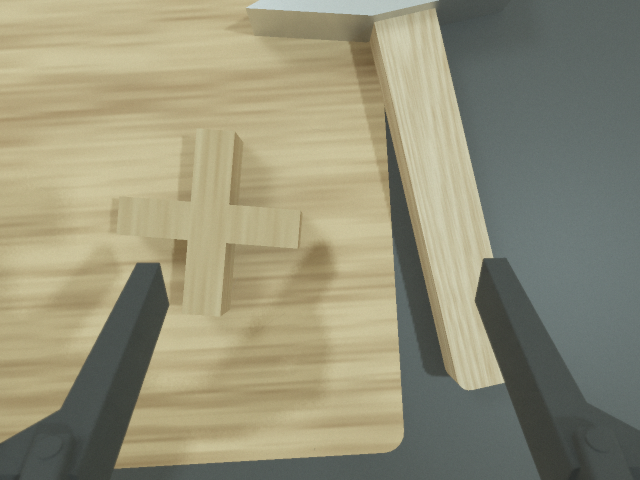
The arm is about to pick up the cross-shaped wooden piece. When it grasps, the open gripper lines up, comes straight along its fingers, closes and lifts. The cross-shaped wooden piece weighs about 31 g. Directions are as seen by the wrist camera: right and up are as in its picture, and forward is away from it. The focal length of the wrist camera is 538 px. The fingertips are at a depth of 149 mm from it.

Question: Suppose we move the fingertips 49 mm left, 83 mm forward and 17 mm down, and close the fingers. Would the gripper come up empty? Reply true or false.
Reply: false

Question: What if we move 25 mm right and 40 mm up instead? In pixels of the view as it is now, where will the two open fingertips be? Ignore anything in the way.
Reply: (255, 141) and (569, 136)

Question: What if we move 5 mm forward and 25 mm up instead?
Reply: (169, 195) and (473, 191)
